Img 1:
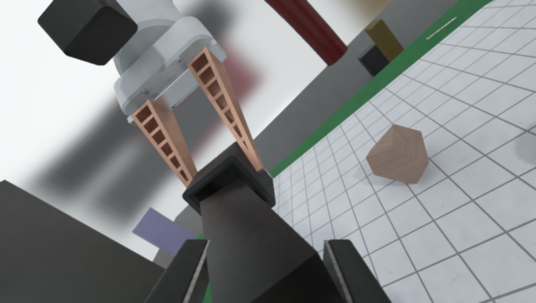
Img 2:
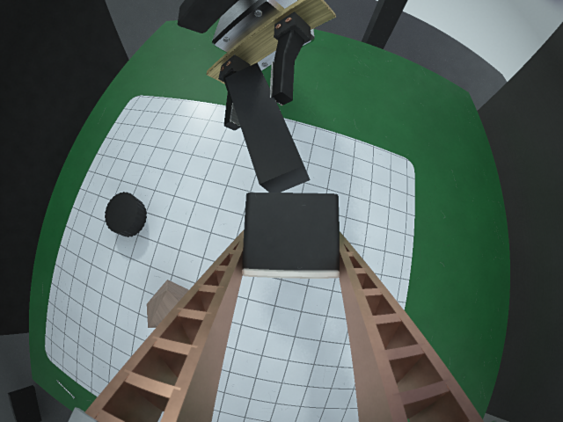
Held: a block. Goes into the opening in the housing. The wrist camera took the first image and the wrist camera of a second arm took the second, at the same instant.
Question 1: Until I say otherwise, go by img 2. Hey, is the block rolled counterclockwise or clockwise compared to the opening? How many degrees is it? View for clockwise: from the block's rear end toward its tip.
clockwise, 13°
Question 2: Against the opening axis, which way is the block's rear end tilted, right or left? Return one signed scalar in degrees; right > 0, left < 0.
-20
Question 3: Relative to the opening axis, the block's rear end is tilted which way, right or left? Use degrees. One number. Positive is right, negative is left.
-20
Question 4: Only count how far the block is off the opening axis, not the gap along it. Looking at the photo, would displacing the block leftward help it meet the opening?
No
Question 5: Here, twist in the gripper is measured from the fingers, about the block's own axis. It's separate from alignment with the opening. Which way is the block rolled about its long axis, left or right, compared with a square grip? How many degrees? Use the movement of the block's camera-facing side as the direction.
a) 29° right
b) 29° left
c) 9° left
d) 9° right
a
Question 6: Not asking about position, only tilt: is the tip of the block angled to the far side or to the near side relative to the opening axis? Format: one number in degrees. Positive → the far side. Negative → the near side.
-1
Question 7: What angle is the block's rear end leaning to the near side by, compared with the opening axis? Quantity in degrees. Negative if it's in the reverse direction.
-1
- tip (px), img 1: (230, 208)
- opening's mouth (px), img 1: (229, 199)
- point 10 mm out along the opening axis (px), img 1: (227, 209)
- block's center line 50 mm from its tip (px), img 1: (258, 259)
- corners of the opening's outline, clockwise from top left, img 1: (192, 196), (231, 165), (266, 202), (227, 231)
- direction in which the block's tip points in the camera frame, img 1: [-0.31, -0.07, 0.95]
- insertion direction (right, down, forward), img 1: [-0.03, -0.29, 0.96]
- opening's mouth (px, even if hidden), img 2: (292, 205)
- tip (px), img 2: (286, 182)
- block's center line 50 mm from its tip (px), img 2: (258, 107)
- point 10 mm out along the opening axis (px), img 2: (292, 185)
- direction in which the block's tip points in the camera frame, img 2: [0.32, 0.91, -0.25]
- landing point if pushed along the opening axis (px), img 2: (286, 205)
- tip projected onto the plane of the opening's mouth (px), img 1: (233, 197)
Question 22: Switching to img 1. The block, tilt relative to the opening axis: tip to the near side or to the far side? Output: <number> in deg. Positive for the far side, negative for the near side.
16
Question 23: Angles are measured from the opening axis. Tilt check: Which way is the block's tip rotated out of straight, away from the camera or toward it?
The tip is rotated 16° away from the camera.
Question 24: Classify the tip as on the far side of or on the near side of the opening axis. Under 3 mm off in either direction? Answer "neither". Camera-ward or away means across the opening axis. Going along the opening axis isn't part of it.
neither
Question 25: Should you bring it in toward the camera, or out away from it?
Out away from it
